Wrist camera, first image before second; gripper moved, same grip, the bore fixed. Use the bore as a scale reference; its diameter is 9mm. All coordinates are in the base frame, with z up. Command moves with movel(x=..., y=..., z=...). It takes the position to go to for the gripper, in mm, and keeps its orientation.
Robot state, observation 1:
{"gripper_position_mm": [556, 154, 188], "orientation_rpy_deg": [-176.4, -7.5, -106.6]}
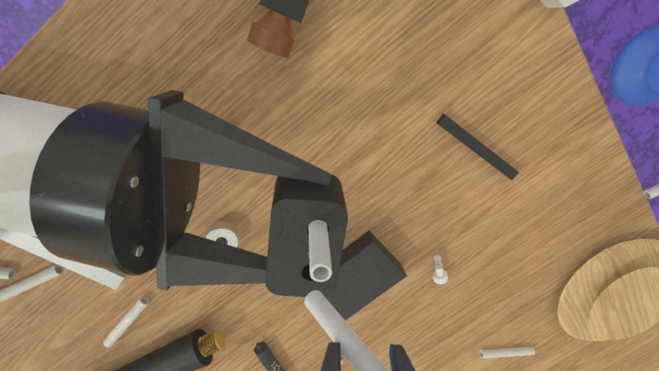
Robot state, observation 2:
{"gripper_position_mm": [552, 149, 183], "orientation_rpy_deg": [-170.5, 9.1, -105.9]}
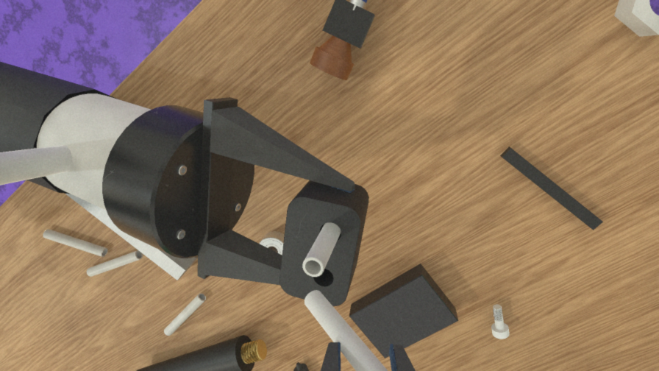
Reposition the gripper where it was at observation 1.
movel(x=556, y=154, z=188)
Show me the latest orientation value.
[-170.5, 9.1, -105.9]
